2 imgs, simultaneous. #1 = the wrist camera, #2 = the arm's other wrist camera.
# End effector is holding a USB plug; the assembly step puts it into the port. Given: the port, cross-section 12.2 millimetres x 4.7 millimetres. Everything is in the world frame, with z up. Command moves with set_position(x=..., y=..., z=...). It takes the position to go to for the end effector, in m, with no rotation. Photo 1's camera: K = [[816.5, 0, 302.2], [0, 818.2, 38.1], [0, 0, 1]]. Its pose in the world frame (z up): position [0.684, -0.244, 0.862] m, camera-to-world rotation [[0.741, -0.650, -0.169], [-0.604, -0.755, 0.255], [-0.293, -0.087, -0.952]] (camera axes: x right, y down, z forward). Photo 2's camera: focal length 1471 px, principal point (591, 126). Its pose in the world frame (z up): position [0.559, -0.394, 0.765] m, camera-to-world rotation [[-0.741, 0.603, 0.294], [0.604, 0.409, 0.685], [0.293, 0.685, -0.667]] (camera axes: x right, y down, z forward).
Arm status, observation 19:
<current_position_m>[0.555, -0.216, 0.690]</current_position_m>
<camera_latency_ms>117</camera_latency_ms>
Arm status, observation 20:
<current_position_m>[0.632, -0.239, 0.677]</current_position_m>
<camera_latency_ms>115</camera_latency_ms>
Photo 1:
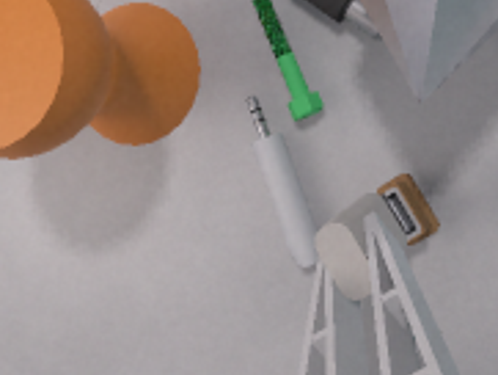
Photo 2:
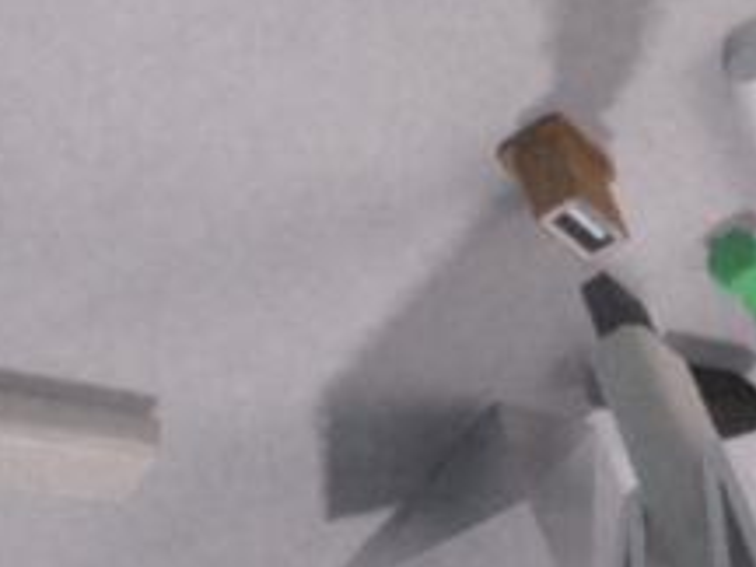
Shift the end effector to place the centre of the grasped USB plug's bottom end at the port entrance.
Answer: set_position(x=0.632, y=-0.240, z=0.665)

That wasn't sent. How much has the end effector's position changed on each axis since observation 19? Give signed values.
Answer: [0.077, -0.023, -0.013]

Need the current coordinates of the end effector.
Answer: [0.632, -0.239, 0.677]
